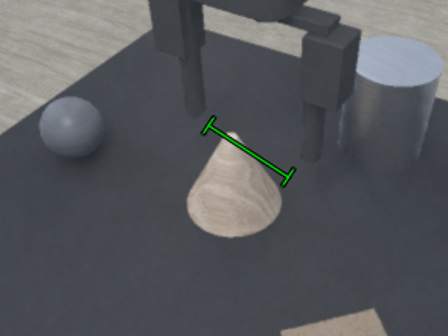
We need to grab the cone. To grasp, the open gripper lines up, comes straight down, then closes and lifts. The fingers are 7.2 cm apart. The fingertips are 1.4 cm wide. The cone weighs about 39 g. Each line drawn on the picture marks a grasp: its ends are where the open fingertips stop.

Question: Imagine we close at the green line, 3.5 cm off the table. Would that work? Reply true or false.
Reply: false
